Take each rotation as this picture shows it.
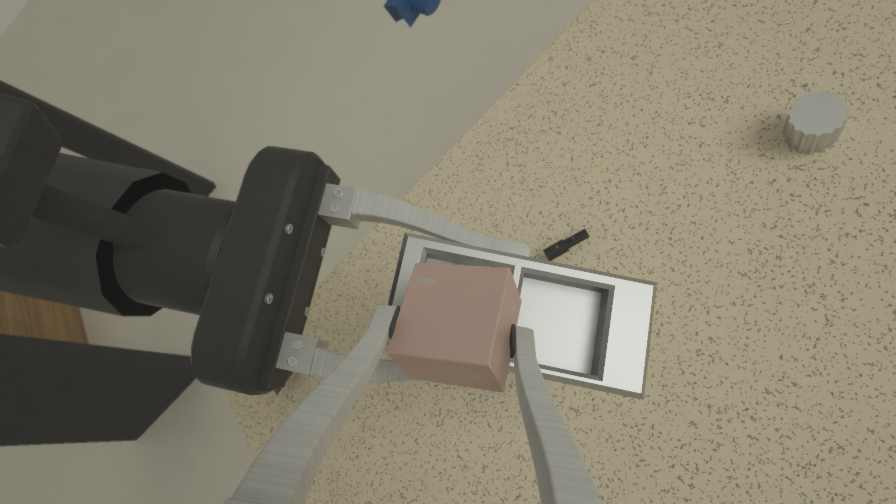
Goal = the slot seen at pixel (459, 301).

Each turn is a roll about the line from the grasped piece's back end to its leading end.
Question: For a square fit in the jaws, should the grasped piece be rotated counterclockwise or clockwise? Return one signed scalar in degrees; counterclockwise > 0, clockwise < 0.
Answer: 6
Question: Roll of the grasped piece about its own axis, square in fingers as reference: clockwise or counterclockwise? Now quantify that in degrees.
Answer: 6° clockwise
